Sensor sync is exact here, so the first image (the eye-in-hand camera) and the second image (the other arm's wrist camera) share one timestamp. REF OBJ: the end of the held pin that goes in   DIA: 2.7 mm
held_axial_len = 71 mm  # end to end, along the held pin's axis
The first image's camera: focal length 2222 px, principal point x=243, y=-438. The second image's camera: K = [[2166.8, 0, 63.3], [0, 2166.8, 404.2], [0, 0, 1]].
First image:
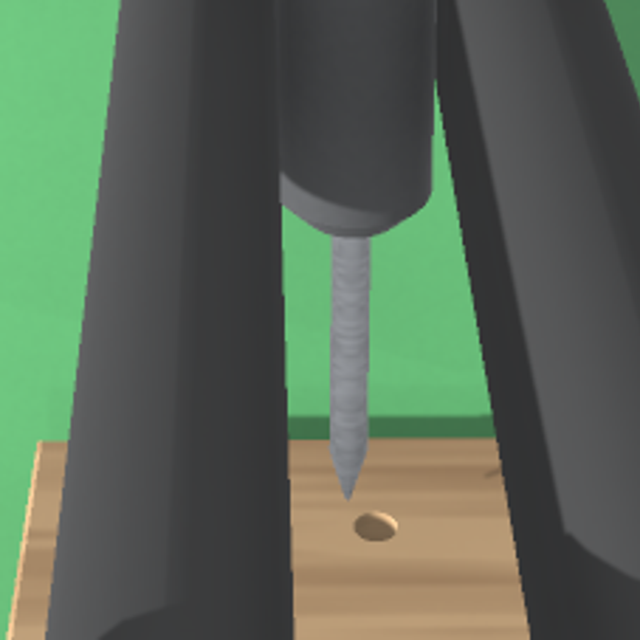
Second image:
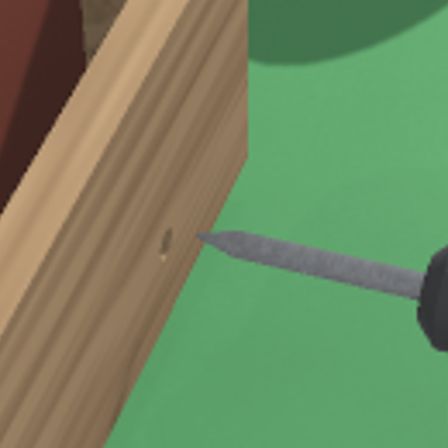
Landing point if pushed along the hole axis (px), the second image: x=173, y=229
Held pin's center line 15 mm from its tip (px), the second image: x=346, y=269
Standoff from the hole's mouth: 2 mm
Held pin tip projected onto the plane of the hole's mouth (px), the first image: x=347, y=527
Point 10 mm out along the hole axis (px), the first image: x=375, y=404

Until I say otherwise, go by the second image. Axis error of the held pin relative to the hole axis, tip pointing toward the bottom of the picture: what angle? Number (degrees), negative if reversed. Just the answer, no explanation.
-0.3

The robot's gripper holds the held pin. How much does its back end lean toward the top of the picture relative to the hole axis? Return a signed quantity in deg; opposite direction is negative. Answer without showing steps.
-0.3
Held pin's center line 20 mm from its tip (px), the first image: x=351, y=248

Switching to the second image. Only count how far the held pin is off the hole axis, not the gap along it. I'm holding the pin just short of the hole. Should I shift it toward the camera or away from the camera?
I should shift it toward the camera.

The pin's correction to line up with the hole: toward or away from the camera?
Toward
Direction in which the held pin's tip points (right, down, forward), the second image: [-0.92, -0.24, 0.31]

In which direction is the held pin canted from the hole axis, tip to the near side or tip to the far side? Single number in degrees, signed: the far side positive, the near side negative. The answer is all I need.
0.9

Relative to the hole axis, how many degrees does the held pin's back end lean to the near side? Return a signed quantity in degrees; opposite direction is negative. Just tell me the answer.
0.9
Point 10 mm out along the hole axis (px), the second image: x=265, y=266
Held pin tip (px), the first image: x=347, y=498
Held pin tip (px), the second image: x=197, y=235
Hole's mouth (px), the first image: x=375, y=526
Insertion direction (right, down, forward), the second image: [-0.93, -0.24, 0.30]
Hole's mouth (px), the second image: x=166, y=244
